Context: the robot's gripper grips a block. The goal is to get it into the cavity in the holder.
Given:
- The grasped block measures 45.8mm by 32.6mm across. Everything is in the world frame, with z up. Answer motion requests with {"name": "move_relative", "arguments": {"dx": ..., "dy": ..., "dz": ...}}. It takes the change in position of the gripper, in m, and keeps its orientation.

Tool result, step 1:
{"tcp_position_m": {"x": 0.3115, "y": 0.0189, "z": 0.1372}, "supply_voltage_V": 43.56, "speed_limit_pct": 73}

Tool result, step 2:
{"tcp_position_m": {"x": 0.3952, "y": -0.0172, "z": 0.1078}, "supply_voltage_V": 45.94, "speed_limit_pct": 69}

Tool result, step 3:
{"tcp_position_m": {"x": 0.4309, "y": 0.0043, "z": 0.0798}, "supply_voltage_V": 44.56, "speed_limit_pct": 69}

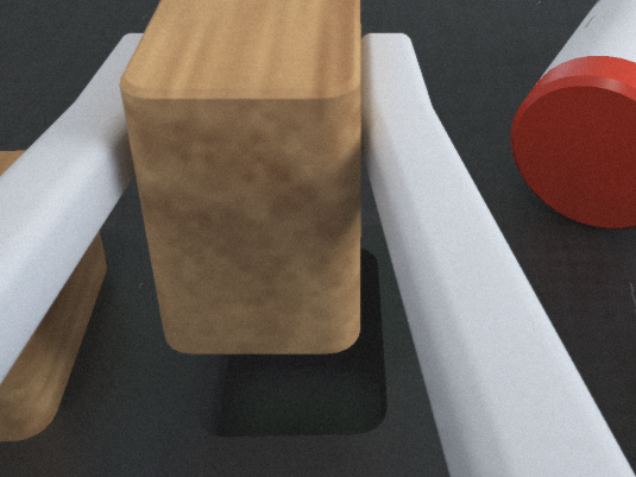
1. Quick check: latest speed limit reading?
69%
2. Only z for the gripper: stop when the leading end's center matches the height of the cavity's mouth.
{"name": "move_relative", "arguments": {"dx": 0.0000, "dy": 0.0000, "dz": -0.0162}}
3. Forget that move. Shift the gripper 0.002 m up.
{"name": "move_relative", "arguments": {"dx": 0.0000, "dy": 0.0000, "dz": 0.0020}}
